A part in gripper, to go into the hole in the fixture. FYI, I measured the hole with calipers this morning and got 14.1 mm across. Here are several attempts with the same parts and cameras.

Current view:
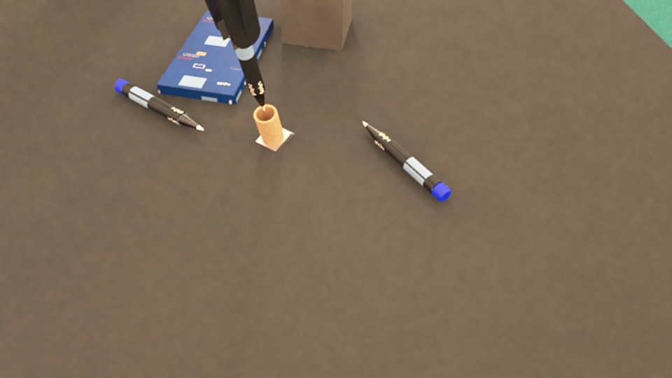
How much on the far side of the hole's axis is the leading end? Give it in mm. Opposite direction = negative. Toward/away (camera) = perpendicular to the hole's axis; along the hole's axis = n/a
0

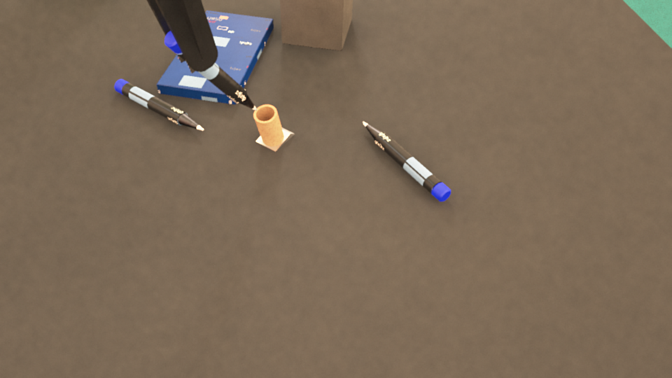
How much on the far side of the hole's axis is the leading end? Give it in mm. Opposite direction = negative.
-2

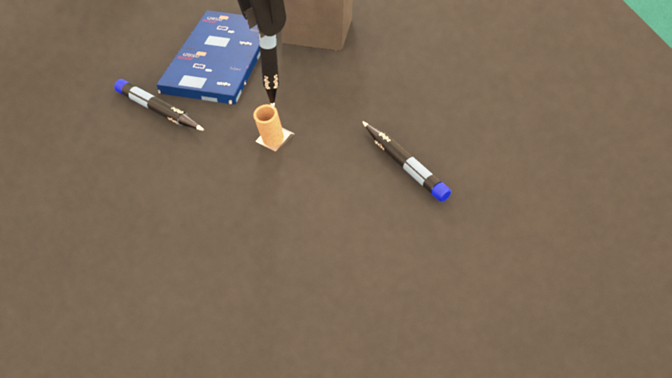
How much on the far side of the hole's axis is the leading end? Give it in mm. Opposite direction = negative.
3

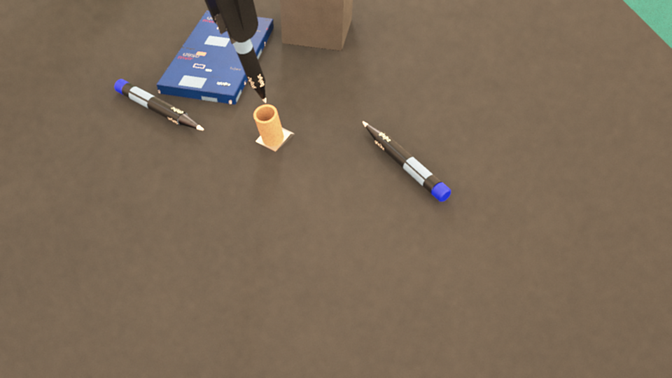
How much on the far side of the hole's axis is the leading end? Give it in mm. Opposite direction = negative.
1
